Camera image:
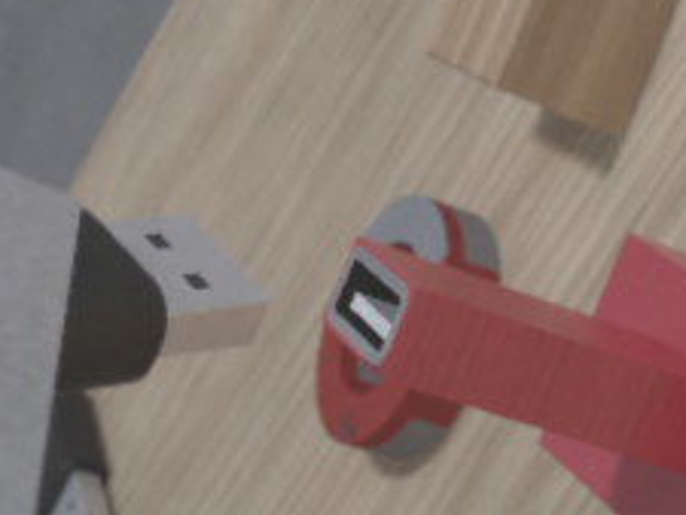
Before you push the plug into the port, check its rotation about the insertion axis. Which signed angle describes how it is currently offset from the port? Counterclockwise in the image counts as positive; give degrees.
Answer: -17°
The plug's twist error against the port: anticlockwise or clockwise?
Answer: The twist error is clockwise.
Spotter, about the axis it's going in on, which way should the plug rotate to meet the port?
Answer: Counterclockwise
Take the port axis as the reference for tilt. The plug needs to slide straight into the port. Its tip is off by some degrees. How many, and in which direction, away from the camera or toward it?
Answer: 25 degrees, away from the camera.
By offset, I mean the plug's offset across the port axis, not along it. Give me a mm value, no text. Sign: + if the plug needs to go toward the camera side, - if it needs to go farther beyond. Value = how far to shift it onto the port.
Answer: -7
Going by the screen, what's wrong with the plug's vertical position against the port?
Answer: It's low
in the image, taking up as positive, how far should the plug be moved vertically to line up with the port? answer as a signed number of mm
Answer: +2 mm
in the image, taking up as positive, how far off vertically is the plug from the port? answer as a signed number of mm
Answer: -2 mm
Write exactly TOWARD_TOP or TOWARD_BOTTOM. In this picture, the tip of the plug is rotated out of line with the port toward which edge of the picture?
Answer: TOWARD_TOP
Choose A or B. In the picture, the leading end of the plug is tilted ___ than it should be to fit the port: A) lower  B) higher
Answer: B
